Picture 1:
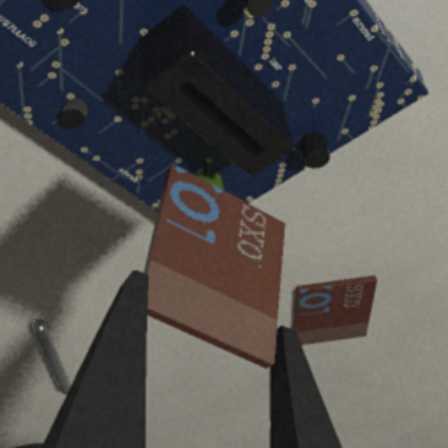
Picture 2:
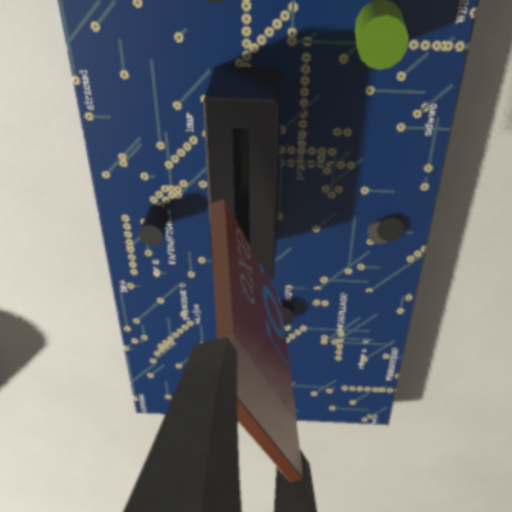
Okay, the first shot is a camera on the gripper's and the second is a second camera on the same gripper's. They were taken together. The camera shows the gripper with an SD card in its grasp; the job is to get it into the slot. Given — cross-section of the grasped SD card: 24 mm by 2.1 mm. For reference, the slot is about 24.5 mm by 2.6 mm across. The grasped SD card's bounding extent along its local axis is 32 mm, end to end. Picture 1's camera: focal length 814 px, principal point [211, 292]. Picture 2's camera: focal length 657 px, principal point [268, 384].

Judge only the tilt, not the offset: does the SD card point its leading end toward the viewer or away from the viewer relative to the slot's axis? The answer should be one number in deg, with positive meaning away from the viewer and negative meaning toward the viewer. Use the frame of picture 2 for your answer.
-11

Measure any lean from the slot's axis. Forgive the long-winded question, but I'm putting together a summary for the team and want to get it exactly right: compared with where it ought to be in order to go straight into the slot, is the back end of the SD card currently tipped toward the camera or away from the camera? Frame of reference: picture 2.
Away

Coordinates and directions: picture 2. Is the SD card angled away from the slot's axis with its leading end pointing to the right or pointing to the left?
Left

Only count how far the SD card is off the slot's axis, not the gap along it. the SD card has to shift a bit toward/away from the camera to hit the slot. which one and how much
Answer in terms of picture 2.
away, 0.7 mm

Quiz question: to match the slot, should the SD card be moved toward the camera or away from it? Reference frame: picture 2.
Away from it

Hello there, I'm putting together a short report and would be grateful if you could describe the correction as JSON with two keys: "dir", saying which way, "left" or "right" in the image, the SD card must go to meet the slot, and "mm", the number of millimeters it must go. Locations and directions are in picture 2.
{"dir": "left", "mm": 2.5}

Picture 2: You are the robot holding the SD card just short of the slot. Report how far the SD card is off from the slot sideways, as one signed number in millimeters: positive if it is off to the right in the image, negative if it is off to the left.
+2.5 mm

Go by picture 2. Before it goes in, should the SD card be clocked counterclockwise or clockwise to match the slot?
clockwise

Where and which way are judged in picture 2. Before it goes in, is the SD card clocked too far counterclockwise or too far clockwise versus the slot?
counterclockwise

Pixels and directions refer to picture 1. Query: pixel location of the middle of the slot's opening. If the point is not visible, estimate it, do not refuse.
[224, 121]

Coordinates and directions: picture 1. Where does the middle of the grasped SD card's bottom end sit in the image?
[227, 196]

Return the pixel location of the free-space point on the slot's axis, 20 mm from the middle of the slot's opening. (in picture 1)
[239, 199]

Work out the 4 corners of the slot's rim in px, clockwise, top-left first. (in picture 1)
[177, 88], [188, 80], [266, 150], [255, 156]

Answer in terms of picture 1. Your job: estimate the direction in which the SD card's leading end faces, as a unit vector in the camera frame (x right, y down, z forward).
[0.12, -0.76, 0.64]

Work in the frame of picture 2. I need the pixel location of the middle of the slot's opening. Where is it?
[241, 199]

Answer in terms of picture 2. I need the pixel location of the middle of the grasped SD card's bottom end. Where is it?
[249, 256]

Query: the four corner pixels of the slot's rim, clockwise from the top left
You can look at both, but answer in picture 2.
[232, 127], [249, 128], [250, 260], [235, 259]

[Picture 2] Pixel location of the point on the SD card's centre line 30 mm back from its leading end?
[265, 431]

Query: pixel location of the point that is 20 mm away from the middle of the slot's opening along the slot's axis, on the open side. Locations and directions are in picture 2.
[230, 266]

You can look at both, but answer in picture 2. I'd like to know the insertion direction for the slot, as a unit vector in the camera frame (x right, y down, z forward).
[0.05, -0.70, 0.71]

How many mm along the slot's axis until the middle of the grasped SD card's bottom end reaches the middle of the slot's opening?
17.6 mm

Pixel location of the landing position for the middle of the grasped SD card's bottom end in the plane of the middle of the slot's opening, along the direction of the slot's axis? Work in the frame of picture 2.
[256, 198]

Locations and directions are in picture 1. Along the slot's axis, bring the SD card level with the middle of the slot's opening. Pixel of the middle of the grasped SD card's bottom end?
[214, 128]

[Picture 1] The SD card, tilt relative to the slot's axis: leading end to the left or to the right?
Right
